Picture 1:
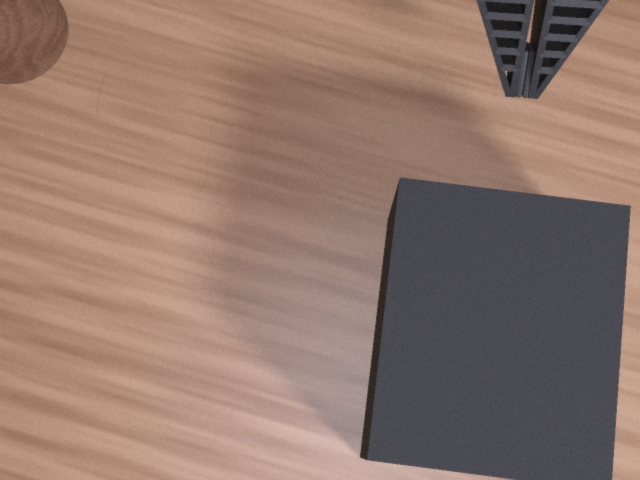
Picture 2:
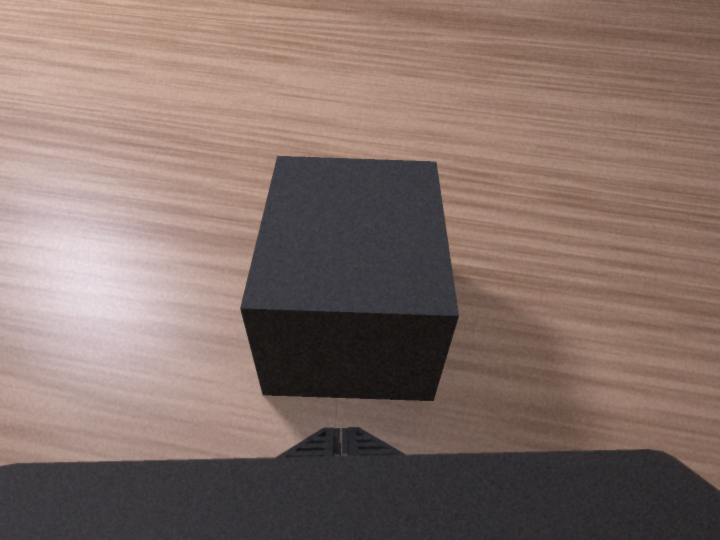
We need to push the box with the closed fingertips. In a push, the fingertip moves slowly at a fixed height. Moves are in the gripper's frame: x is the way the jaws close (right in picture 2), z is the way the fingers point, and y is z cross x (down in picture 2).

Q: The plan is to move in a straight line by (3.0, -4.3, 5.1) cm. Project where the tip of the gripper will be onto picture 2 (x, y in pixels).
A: (410, 289)

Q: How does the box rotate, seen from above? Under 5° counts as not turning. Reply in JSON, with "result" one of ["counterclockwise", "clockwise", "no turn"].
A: {"result": "counterclockwise"}
